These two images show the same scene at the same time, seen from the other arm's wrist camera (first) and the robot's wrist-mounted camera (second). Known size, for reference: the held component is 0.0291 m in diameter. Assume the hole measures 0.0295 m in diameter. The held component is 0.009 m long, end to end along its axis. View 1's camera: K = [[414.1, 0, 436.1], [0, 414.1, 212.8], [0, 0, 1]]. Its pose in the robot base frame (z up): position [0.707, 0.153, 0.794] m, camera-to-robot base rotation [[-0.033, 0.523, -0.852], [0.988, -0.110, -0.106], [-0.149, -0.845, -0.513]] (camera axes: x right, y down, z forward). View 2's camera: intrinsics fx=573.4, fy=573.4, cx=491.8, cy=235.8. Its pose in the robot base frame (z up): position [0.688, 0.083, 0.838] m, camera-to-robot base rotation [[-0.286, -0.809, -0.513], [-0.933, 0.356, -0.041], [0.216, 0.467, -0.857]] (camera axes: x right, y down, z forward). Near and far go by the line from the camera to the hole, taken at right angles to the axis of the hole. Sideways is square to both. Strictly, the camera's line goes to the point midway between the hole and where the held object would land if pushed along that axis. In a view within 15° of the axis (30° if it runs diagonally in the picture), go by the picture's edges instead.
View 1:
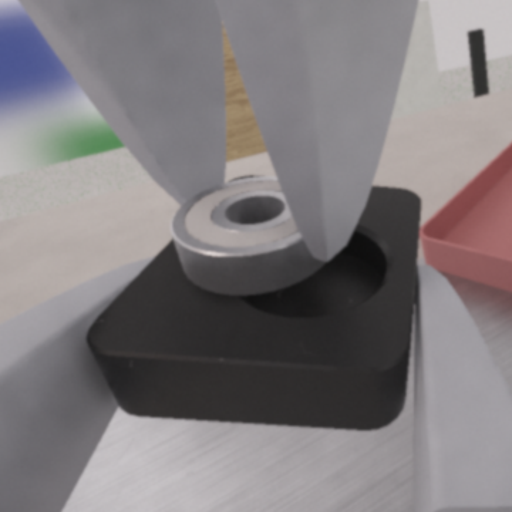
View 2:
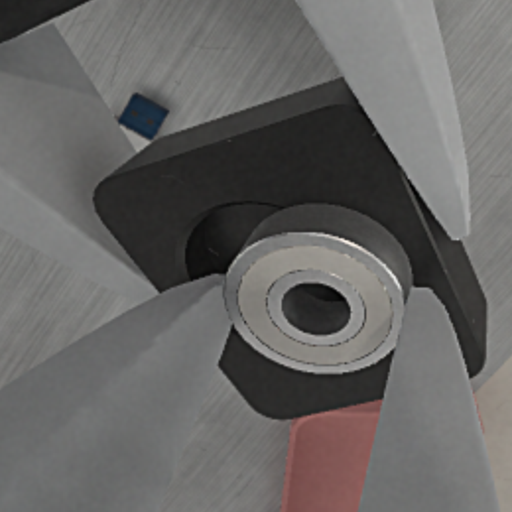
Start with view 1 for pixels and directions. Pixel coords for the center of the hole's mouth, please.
(315, 260)

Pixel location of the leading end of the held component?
(263, 246)

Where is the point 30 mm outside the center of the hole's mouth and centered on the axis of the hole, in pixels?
(304, 119)

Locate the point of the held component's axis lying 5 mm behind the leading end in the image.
(259, 226)

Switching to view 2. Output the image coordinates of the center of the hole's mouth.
(267, 279)

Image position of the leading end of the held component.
(328, 276)

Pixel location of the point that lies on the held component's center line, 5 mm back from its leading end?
(322, 294)

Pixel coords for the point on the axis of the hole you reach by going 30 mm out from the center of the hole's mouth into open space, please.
(189, 415)

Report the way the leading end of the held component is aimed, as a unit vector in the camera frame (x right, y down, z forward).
[-0.02, -0.53, 0.85]

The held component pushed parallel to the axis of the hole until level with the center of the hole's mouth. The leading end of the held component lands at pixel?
(330, 273)

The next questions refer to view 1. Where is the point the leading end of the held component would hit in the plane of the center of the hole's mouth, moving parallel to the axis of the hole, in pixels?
(263, 249)

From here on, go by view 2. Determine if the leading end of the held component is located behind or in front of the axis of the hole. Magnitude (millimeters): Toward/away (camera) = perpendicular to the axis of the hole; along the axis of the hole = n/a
In front, 7.0 mm

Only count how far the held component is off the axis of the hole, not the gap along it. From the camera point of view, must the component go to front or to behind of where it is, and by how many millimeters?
To behind, 7.0 mm

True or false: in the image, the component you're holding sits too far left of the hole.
False
